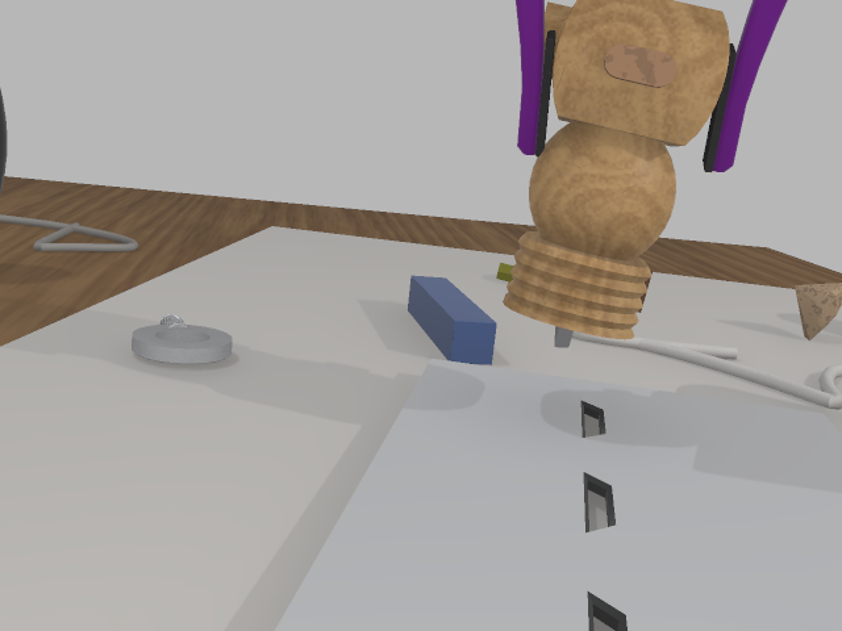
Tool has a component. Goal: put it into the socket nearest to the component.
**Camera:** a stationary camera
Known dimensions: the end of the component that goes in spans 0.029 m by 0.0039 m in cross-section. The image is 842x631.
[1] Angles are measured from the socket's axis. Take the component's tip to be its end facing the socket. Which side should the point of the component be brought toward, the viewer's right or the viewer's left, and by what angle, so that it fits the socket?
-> The viewer's right, 7°
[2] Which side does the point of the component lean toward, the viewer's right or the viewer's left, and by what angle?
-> The viewer's left, 7°
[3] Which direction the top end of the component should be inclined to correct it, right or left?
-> It should be inclined to the left.
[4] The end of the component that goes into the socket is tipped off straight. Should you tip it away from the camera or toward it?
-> away
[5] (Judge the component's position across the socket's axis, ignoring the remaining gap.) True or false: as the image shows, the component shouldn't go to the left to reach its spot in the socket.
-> True
